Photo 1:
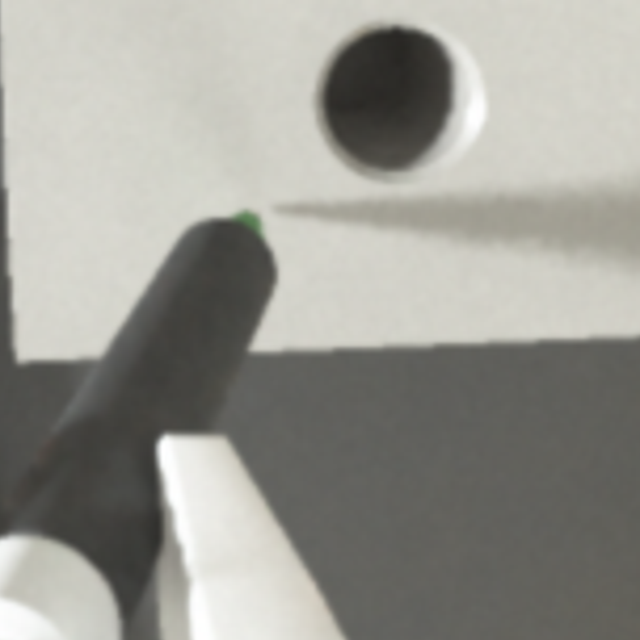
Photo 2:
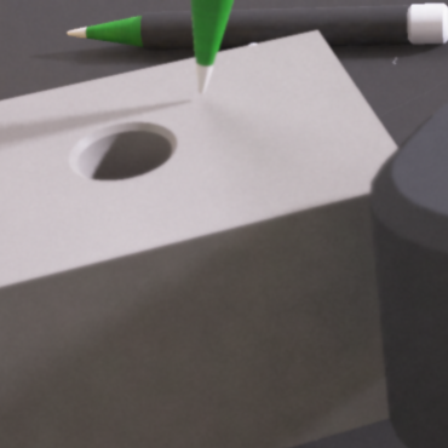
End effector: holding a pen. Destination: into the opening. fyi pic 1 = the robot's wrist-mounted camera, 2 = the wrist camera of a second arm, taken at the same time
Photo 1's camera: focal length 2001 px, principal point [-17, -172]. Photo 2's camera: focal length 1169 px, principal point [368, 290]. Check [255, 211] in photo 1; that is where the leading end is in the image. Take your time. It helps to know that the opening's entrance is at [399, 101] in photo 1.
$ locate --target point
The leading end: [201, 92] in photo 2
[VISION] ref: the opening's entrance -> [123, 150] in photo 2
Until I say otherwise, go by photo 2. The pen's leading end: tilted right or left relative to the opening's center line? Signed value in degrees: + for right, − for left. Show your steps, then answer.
Leading end at [201, 92]
10 mm back along its center line: [207, 34]
If it were straight, that would be at [190, 36]
The difference has a component of 17.1 px right
At about 6.4 px/mm, that's 17.1 / 6.4 = 2.7 mm
Its back end leans asin(2.7 / 10) = 16° that way, so its leading end points left
So: -16
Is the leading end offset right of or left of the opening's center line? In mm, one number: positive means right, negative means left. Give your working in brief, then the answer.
Leading end at [201, 92], opening at [123, 150]
Gap along the axis ≈ 1.2 mm
Pushed straight in, it lands at [202, 98]
Its miss has a component of 88.2 px right
Scale that way ≈ 6.38 px/mm
Offset = 88.2 / 6.38 = 13.8 mm
So: +13.8
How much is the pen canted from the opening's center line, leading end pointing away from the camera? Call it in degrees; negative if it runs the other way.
-1
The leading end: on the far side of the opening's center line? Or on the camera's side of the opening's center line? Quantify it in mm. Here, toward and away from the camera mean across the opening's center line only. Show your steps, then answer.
Photo 2: leading end at [201, 92], opening at [123, 150]
Photo 1: leading end at [255, 211], opening at [399, 101]
Let g be the gap along the axis, d the offset away from photo 2's camera, and s the offset to the right in photo 2
s ≈ 13.8 mm
In photo 2 it looks 6.4 mm out along the axis: 0.86 g + 0.51 d - 0.02 s = 6.4
In photo 1 it looks 17.5 mm across the axis (down is positive): 0.76 d + 0.65 s = 17.5
Solving: g = 1.1 mm, d = 11.2 mm
So: 11.2 mm to the far side
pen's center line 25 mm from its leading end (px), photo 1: [215, 284]
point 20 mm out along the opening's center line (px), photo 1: [446, 144]
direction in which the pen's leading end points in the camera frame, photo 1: [0.27, -0.07, 0.96]
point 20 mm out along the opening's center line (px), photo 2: [94, 32]
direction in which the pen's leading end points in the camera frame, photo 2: [-0.18, 0.81, 0.56]
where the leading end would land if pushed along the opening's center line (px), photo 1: [253, 208]
